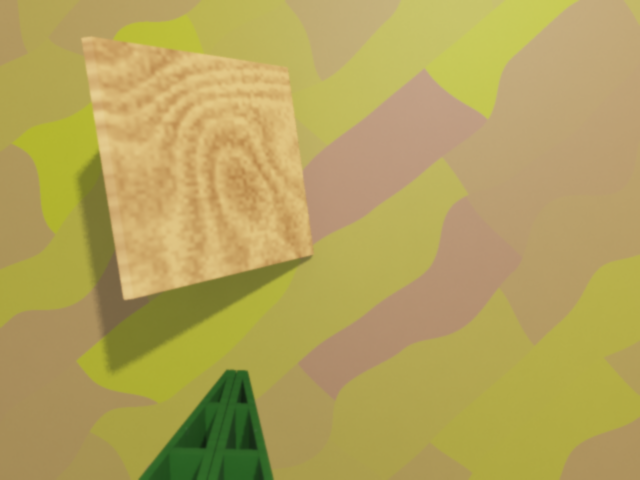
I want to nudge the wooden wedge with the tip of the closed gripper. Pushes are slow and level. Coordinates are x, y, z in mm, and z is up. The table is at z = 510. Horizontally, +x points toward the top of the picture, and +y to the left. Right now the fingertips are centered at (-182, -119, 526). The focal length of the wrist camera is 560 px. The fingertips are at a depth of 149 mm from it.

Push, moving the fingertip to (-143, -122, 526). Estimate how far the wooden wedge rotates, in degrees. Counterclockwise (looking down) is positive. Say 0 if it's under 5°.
10

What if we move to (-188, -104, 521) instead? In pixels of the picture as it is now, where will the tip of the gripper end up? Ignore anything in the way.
(184, 410)

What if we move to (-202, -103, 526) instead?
(179, 471)
